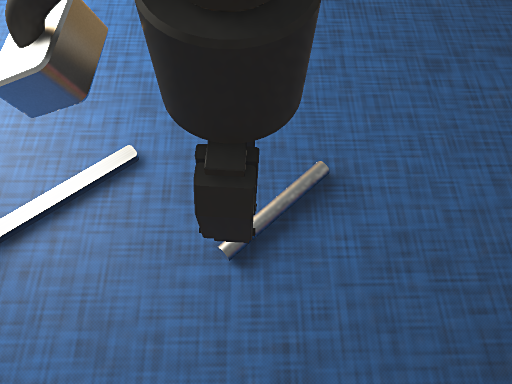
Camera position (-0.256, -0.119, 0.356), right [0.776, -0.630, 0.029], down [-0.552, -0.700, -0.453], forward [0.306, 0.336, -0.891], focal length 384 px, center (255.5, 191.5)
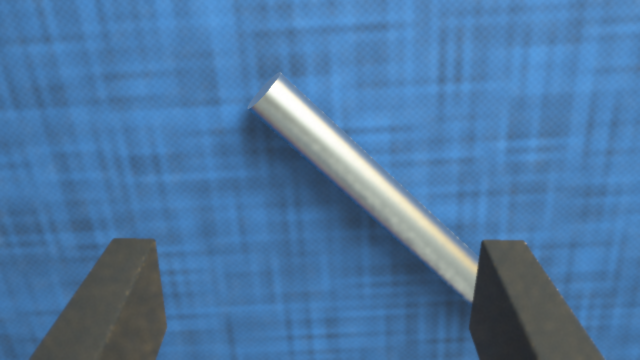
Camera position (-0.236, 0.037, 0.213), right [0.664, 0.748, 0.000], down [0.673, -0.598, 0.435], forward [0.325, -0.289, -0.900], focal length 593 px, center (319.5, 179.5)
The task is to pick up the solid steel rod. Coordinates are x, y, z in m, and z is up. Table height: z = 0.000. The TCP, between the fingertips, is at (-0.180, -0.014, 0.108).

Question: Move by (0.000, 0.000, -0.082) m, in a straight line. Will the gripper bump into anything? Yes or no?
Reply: No

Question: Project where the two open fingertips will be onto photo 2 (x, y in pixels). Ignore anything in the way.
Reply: (219, 141) and (417, 142)
